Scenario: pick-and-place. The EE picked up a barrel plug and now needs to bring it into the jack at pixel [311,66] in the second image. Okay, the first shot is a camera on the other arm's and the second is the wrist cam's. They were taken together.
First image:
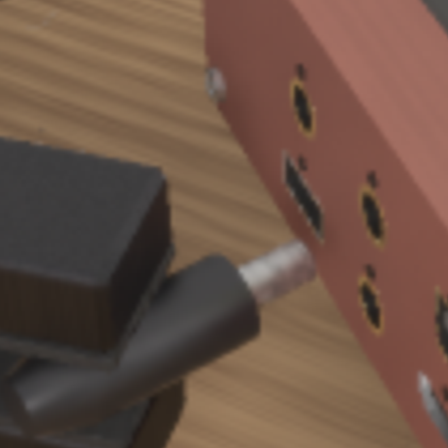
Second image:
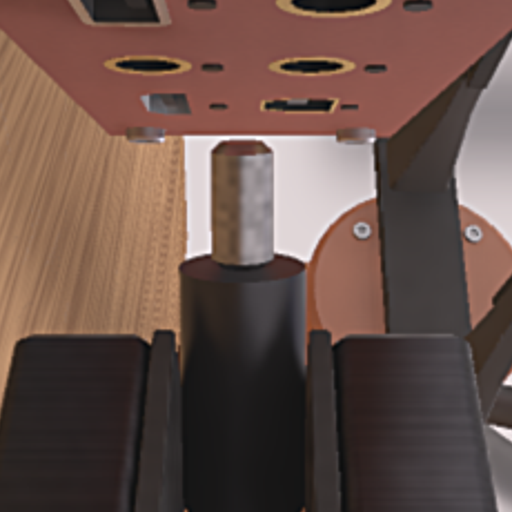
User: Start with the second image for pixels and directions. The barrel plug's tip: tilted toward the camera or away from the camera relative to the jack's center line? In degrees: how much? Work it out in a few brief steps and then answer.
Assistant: If it were straight, the barrel plug would be seen about 83° from end-on
It's seen about 97° from end-on
Its tail end leans 97 - 83 = 14° away from the camera, so its tip points toward the camera
Final answer: Toward, 14°

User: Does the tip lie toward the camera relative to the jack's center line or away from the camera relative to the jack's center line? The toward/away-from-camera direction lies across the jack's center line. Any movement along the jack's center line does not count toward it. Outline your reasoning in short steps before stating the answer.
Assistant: The second image: tip at (241, 141), jack at (311, 66)
The first image: tip at (307, 257), jack at (373, 216)
Let g be the gap along the axis, d the offset away from the second image's camera, and s the offset to the right in the second image
s ≈ -6.1 mm
In the second image it looks 6.4 mm out along the axis: 0.98 g + 0.2 d + 0.01 s = 6.4
In the first image it looks 2.5 mm across the axis (down is positive): 0.69 d - 0.73 s = 2.5
Solving: g = 7.2 mm, d = -2.8 mm
Final answer: Toward
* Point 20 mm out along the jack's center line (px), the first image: (212, 263)
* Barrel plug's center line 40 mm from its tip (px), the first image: (17, 408)
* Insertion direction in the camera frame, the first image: [0.92, -0.28, 0.27]
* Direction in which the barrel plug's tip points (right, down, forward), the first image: [0.80, -0.44, 0.42]
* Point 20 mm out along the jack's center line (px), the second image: (312, 290)
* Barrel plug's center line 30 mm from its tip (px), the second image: (244, 466)
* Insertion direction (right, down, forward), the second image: [0.00, -1.00, 0.07]
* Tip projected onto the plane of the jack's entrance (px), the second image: (241, 59)
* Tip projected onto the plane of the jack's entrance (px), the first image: (363, 241)

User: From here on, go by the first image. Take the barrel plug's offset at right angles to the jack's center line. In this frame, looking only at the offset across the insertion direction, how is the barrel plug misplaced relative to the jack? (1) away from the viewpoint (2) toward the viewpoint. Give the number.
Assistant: 1

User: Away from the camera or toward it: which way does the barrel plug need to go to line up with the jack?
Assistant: toward
